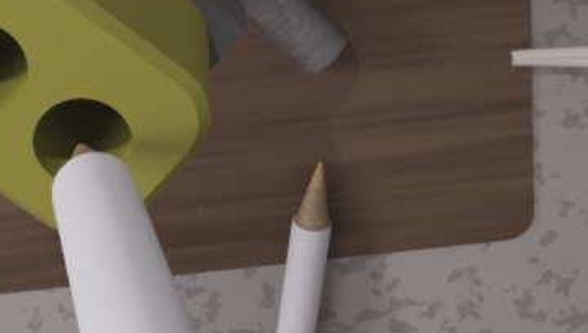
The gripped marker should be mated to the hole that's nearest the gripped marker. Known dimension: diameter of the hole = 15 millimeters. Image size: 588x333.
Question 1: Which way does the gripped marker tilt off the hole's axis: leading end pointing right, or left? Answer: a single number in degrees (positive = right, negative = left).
-8
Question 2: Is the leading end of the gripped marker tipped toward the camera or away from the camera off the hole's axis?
Away
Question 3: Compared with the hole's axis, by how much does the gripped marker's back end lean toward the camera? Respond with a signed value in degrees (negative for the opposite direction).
11
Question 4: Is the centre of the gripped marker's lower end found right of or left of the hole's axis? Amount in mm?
0 mm
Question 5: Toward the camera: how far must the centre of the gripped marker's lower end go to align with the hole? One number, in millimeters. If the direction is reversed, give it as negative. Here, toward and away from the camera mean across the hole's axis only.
-1
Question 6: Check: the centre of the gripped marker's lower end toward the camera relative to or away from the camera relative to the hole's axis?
Toward
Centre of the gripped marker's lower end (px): (80, 147)
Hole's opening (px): (83, 143)
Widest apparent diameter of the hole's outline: 100 px
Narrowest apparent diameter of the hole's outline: 88 px
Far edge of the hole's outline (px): (76, 186)
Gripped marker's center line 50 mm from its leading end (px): (121, 284)
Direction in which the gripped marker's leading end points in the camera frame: [-0.18, -0.28, 0.94]
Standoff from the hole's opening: 3 mm
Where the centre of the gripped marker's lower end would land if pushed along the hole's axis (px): (82, 137)
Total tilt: 13°
